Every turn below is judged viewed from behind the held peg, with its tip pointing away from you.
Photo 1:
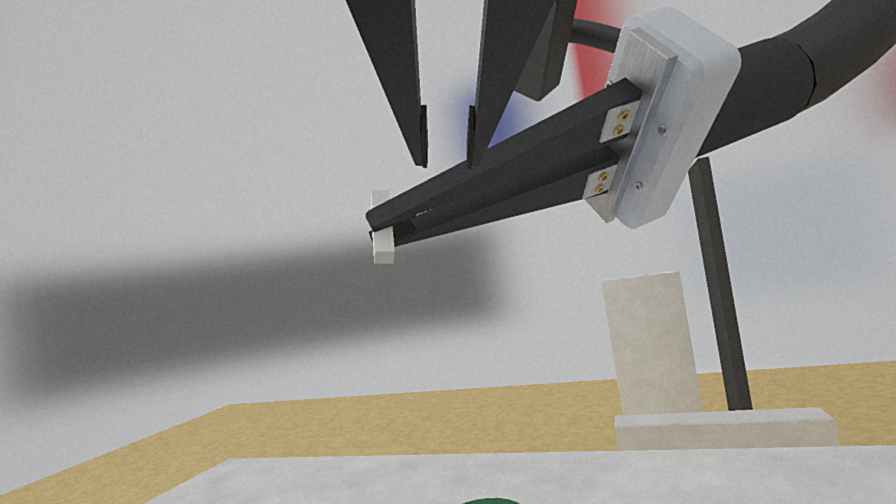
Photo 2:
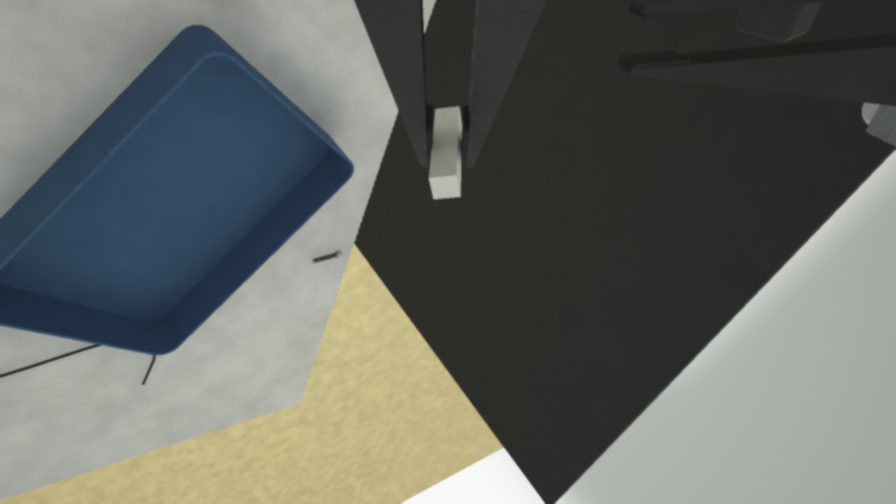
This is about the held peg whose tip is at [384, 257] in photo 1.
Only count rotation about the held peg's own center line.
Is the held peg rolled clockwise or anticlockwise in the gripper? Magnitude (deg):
9.2° anticlockwise
